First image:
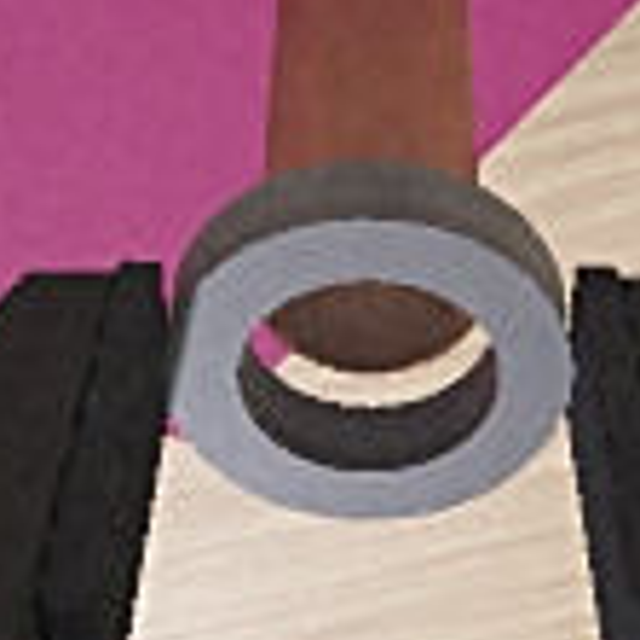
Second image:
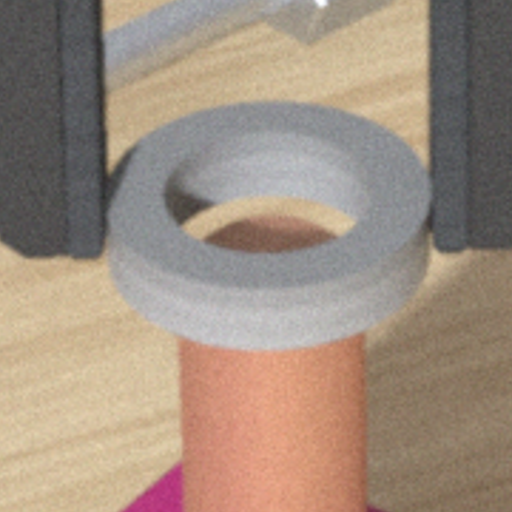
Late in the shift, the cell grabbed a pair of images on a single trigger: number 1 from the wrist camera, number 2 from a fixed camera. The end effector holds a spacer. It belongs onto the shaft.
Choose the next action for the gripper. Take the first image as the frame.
It's lined up and straight, so guide it straight on.
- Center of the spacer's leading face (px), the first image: (369, 314)
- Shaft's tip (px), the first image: (370, 309)
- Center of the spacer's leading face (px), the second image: (269, 255)
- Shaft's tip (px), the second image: (270, 256)
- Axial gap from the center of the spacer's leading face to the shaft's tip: 0.2 mm
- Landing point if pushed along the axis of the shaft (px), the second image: (269, 258)
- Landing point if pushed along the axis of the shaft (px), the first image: (369, 312)
